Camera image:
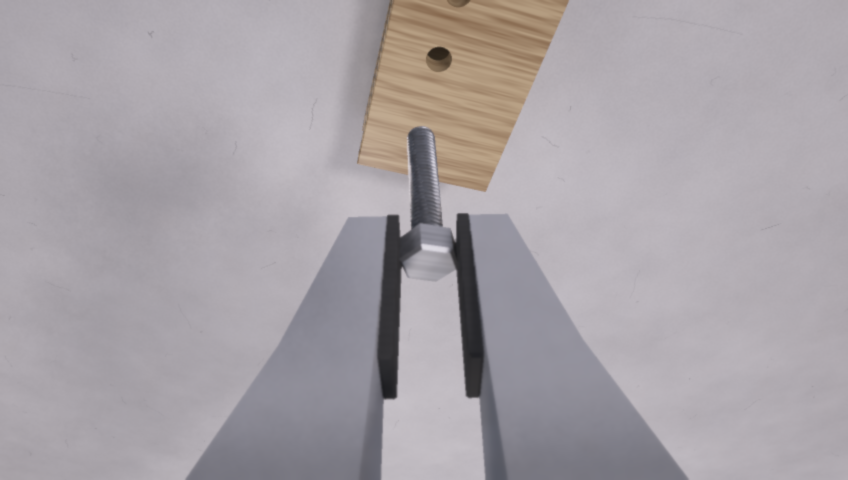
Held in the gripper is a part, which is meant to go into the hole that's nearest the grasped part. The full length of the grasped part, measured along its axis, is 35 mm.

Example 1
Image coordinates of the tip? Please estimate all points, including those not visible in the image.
(420, 136)

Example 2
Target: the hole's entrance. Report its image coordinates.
(438, 59)

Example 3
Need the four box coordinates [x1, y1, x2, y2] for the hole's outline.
[425, 46, 451, 71]

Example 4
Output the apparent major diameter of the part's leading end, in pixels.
27 px

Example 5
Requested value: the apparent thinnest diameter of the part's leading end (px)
22 px

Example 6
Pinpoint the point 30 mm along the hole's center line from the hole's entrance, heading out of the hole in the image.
(442, 112)

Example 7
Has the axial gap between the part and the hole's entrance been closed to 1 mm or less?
No

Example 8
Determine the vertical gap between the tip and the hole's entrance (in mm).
42 mm

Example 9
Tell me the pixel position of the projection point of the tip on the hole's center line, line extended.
(444, 139)

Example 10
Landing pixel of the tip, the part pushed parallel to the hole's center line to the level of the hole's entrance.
(420, 56)

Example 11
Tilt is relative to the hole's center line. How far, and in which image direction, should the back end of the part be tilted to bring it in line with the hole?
2° to the left

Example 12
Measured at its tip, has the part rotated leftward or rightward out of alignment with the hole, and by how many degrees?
Leftward, 2°

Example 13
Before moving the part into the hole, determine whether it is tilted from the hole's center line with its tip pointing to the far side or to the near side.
Near side

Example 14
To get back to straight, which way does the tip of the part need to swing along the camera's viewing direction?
Away from the camera

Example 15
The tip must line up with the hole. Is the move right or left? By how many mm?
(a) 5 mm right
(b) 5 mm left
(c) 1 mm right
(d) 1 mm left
a

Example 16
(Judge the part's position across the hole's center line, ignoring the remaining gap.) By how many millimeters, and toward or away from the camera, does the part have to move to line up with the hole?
1 mm away from the camera.

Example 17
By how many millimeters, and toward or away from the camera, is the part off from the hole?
1 mm toward the camera.
